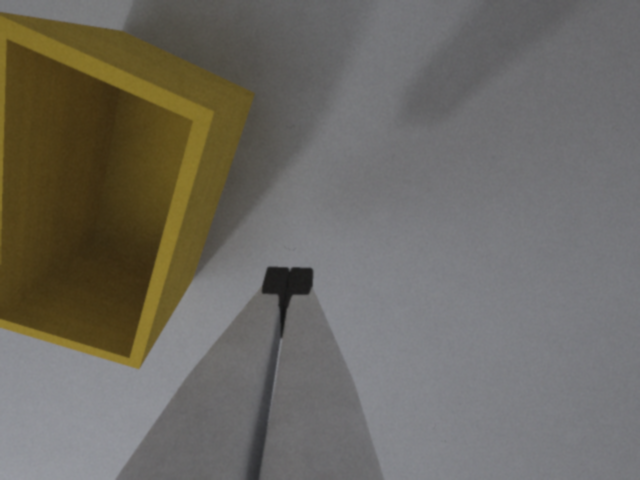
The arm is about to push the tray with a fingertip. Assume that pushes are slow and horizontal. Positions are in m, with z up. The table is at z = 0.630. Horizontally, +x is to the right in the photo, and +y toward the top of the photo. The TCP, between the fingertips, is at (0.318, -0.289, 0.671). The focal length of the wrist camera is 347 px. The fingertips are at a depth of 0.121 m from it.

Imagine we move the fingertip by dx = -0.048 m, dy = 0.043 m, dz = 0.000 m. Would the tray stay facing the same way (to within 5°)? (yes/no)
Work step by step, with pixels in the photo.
The push goes from (290, 281) to (122, 157).
In the photo, it goes mostly left.
The center of mass is at (135, 195). Projected to the push's height, it's at (110, 213).
The push's line passes above the center of mass.
Pushing left, above the center of mass, turns it counterclockwise.
Answer: no

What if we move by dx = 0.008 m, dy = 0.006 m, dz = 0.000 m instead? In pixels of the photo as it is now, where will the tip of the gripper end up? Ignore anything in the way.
(314, 267)

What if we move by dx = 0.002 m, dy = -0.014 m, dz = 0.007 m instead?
(295, 326)
